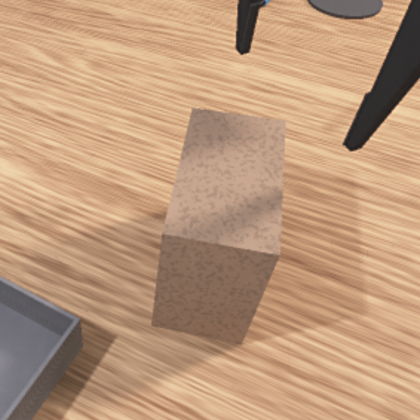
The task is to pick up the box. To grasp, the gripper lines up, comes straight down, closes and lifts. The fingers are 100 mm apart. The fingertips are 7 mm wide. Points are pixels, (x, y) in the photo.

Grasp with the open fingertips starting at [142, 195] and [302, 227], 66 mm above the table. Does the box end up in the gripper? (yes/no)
yes
